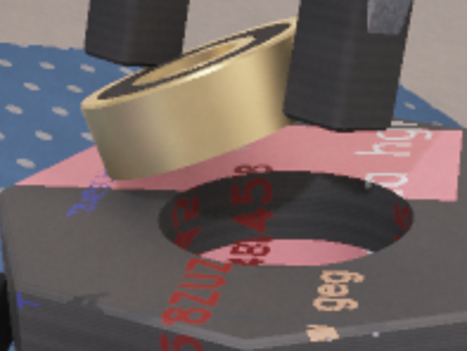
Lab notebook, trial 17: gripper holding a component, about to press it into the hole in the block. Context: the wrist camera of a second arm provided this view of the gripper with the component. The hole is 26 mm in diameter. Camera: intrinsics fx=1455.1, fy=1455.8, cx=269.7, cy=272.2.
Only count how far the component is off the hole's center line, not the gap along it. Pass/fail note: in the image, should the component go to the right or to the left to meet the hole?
To the right

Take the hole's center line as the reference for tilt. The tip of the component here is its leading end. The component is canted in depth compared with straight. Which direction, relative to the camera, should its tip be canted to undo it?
Away from the camera

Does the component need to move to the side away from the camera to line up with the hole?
No

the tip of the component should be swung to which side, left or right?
left

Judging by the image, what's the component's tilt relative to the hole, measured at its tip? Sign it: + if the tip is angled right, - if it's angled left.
19°

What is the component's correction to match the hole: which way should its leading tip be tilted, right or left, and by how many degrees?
Left, 19 degrees
